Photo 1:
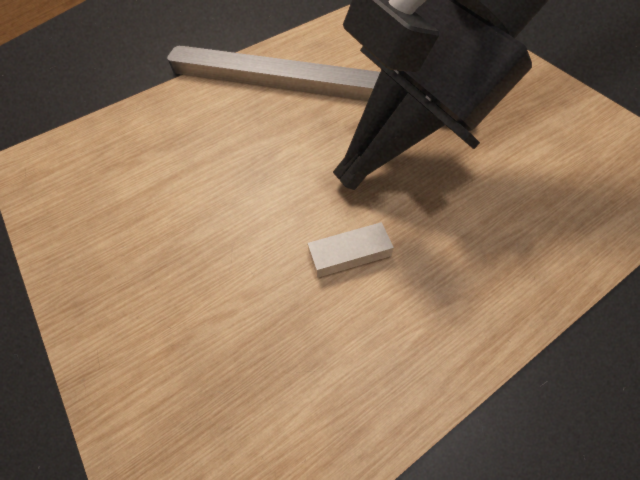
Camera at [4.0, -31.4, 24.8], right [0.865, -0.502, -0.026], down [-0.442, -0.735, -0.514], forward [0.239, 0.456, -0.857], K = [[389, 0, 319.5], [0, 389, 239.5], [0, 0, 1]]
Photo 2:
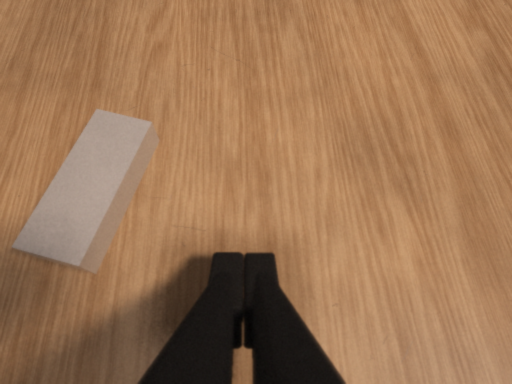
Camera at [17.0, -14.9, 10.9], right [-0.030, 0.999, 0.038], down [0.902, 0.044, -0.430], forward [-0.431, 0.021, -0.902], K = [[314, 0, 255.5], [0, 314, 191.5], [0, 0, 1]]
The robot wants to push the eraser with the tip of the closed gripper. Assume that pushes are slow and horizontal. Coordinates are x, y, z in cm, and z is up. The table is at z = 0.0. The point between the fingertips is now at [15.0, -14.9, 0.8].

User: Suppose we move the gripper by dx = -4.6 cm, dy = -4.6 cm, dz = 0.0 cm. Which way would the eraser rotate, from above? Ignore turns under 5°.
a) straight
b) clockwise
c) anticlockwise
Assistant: c

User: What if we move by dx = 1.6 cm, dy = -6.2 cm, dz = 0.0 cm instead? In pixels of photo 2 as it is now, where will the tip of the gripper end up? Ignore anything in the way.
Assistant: [28, 316]
